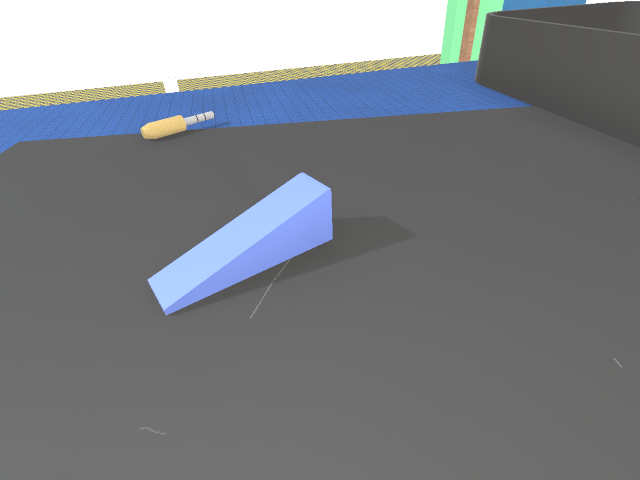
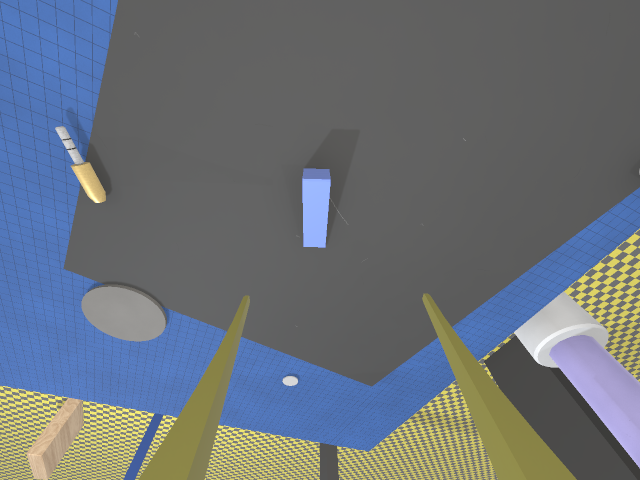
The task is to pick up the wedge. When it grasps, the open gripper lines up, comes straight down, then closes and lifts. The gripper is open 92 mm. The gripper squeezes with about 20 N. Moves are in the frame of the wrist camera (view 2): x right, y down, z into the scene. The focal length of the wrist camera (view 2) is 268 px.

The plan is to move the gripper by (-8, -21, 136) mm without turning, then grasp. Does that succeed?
No

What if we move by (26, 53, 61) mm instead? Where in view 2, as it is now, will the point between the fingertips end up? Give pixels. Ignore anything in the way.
(365, 349)

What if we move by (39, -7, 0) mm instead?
(409, 283)

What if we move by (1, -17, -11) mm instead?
(340, 266)

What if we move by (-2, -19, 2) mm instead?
(333, 261)

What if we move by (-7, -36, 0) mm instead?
(324, 228)

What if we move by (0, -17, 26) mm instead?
(333, 261)

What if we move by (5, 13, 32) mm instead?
(341, 307)

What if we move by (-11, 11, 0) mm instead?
(316, 317)
